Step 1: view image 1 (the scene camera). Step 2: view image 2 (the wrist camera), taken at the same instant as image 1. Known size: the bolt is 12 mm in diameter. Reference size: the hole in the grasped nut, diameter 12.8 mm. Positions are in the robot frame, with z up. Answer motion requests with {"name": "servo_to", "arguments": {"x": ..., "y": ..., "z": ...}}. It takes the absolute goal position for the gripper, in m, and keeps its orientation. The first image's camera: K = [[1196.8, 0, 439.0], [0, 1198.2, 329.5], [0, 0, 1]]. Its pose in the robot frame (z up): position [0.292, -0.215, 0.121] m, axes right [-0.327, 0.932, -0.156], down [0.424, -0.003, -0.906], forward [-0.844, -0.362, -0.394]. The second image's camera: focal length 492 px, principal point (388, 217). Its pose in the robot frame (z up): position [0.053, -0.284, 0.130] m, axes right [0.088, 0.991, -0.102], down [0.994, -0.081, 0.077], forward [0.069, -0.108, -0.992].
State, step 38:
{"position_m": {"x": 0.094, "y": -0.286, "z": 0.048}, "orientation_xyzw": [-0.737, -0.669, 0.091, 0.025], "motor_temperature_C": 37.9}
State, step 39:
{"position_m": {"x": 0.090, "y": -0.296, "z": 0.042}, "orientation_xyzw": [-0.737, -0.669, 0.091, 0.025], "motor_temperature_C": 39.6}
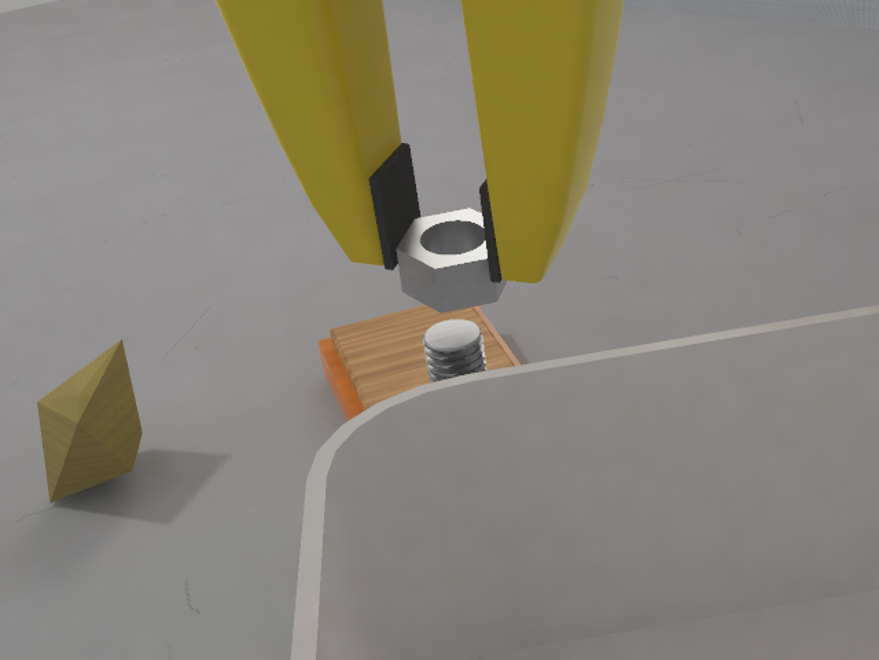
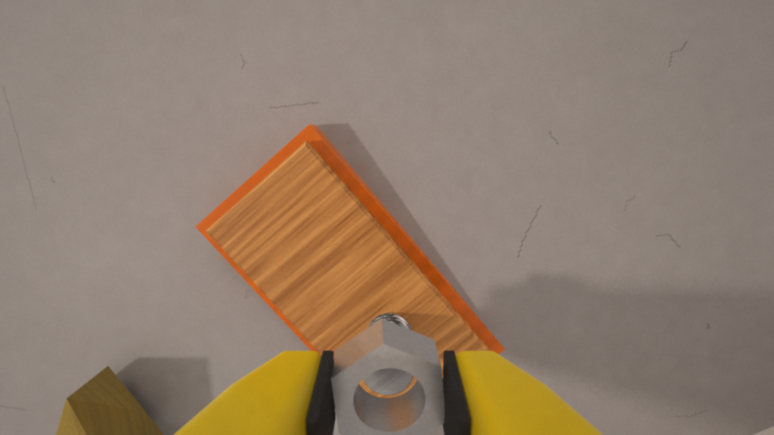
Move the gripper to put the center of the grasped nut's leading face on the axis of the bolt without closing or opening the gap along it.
{"name": "servo_to", "arguments": {"x": 0.095, "y": -0.297, "z": 0.042}}
